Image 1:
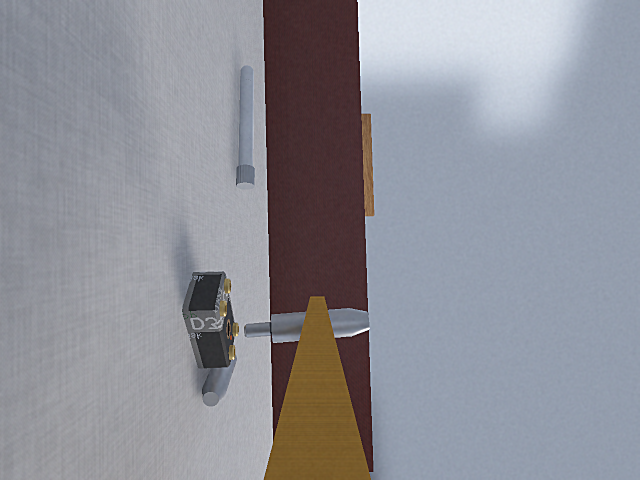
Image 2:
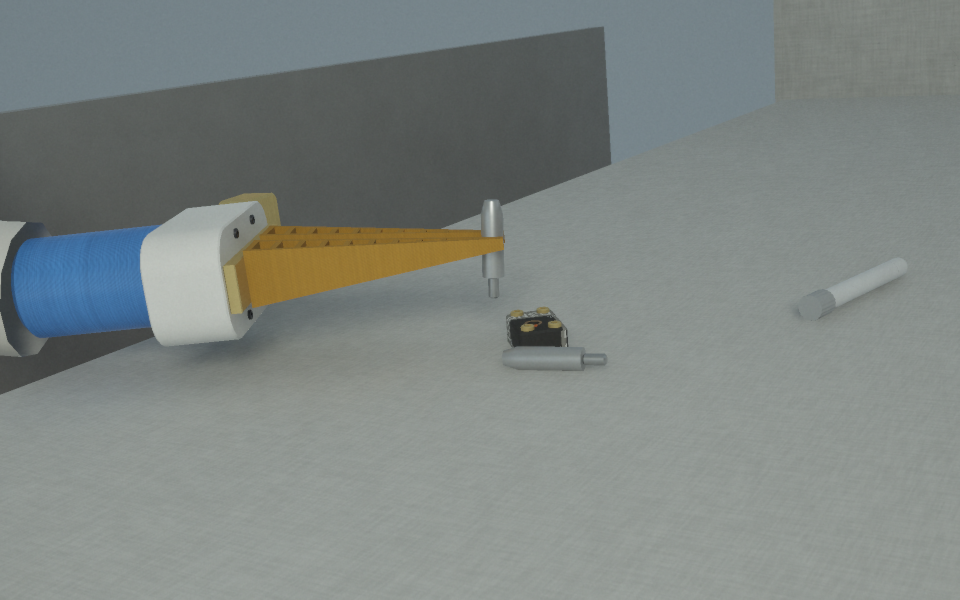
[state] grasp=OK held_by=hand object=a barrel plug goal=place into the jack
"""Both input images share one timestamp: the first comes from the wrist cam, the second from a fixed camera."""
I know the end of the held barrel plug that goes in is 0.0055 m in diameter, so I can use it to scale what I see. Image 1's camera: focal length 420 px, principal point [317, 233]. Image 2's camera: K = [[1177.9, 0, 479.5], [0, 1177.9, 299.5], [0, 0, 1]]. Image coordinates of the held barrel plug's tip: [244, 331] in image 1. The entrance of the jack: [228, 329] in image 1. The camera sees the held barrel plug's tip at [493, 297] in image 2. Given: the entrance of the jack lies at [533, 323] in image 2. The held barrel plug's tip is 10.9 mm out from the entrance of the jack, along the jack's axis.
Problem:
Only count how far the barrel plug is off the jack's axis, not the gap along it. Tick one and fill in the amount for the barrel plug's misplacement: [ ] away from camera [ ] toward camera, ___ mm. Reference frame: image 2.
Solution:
Away from camera, 14.4 mm
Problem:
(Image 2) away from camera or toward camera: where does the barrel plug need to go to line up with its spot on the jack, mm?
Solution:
toward camera, 14.4 mm
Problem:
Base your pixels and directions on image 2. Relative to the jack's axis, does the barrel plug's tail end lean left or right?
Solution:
right
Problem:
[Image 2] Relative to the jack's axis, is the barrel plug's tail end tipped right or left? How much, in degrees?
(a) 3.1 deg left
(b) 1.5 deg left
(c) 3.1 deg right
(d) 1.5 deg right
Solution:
c
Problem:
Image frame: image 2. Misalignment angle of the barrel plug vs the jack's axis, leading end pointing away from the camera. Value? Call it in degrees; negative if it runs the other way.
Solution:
-1.2
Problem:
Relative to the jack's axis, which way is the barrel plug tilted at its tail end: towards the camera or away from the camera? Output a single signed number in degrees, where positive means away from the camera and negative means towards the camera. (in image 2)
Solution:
+1.2
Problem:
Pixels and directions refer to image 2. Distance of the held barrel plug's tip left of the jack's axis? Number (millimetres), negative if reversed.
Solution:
+18.6
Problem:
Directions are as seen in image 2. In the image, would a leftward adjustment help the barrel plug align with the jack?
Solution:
No
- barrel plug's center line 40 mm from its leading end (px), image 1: [344, 322]
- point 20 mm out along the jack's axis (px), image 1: [272, 327]
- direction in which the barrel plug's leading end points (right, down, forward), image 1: [-1.00, 0.07, -0.06]
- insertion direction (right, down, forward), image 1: [-1.00, 0.03, -0.02]
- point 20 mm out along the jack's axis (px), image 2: [530, 283]
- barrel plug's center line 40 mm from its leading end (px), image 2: [492, 219]
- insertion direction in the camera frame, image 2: [0.08, 0.97, 0.25]
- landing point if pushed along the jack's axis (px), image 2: [495, 318]
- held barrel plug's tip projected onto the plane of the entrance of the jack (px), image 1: [217, 331]
